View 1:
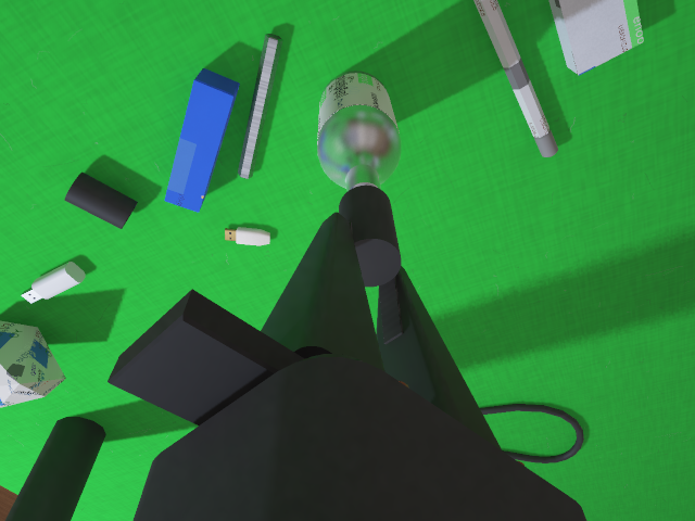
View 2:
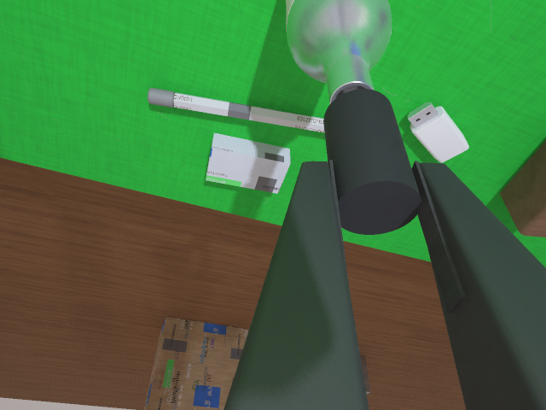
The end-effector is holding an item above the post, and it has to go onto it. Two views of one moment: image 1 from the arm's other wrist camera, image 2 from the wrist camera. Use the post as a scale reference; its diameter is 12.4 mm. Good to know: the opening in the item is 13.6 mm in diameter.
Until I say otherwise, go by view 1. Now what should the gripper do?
It's lined up and straight, so guide it straight on.
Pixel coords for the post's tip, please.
[364, 198]
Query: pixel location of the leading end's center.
[364, 208]
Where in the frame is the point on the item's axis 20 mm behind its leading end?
[368, 241]
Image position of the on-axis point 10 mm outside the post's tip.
[366, 213]
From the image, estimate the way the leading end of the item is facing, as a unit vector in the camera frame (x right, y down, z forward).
[-0.03, -0.61, 0.79]
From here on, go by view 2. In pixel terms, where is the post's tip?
[352, 101]
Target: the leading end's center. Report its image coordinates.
[357, 118]
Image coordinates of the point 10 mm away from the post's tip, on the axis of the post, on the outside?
[357, 124]
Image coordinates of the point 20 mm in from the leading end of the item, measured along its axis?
[368, 172]
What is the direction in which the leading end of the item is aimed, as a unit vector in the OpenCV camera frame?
[0.02, -0.77, 0.64]
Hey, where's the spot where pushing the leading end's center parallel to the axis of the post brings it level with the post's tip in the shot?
[354, 101]
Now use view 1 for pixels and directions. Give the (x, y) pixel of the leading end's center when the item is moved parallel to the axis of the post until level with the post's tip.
[363, 197]
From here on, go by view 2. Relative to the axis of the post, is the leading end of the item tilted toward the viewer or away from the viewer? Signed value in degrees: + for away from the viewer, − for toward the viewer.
0.0
